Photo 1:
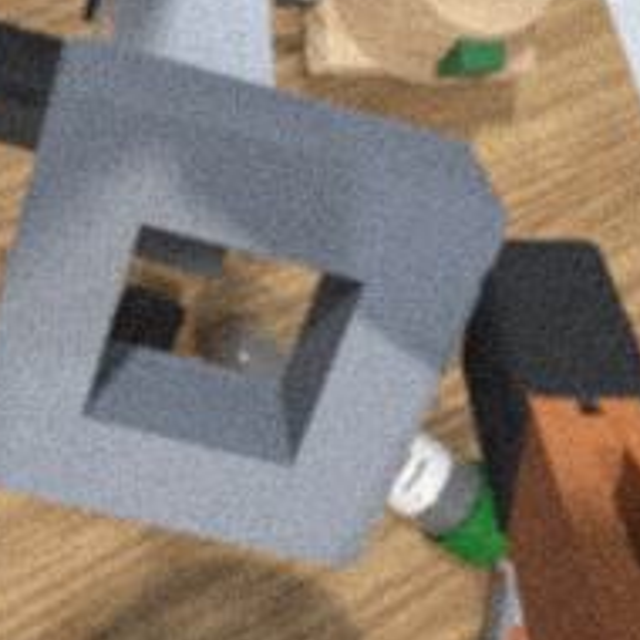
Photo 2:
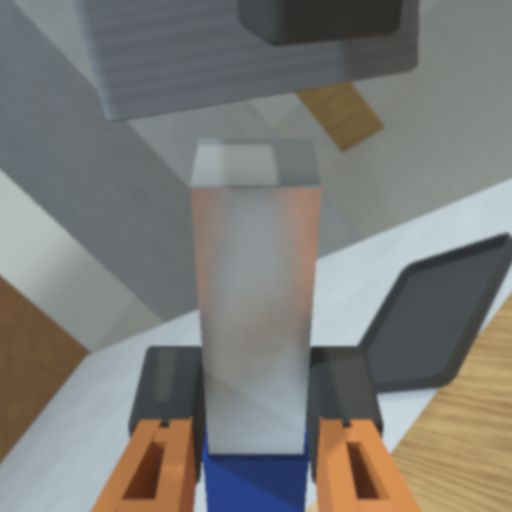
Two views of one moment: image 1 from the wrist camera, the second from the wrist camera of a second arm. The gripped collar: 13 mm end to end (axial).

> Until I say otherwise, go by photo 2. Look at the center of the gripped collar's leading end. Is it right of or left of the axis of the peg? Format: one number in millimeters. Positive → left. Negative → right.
+0.5

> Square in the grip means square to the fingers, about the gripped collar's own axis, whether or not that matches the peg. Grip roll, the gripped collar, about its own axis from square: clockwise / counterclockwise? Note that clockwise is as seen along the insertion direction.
Clockwise

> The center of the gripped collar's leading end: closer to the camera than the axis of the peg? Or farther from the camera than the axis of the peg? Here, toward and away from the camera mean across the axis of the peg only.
Farther

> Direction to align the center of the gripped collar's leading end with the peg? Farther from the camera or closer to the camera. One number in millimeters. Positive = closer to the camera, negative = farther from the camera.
+5.0

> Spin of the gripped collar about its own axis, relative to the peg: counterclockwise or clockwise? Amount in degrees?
3.4 degrees counterclockwise

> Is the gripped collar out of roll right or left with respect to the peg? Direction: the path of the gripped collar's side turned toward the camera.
Right

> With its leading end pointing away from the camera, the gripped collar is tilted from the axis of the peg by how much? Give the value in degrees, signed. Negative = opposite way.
+1.0

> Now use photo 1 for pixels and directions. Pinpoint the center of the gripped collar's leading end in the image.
[214, 273]

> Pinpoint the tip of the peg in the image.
[162, 187]

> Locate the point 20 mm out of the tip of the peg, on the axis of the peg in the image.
[152, 318]

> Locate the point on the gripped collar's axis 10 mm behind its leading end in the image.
[218, 331]

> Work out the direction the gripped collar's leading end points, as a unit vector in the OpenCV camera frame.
[0.00, -0.47, 0.88]

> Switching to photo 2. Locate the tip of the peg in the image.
[255, 161]

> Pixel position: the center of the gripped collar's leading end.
[252, 53]

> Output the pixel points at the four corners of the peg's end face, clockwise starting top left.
[199, 138], [312, 138], [321, 187], [190, 187]

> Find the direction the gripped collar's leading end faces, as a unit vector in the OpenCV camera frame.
[0.14, 0.73, 0.67]

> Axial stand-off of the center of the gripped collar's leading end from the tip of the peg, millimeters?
11.8 mm

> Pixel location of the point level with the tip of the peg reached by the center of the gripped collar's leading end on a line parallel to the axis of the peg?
[252, 147]

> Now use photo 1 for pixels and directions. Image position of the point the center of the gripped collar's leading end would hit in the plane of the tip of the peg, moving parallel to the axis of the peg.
[215, 200]
